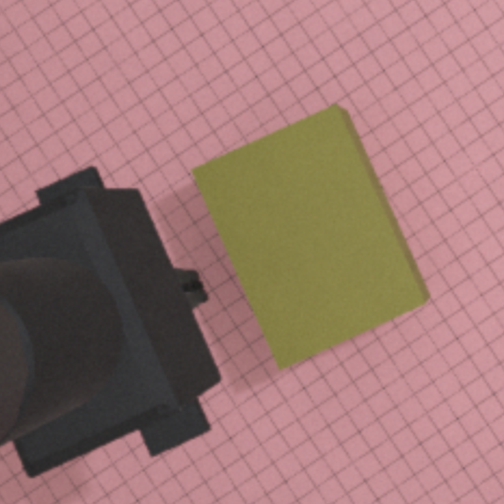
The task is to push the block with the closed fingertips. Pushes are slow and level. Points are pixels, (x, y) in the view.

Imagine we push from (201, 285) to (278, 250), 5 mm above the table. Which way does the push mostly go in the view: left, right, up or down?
right

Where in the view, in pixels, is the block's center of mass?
(315, 234)

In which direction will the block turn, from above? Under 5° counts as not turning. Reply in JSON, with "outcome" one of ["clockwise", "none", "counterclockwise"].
{"outcome": "none"}
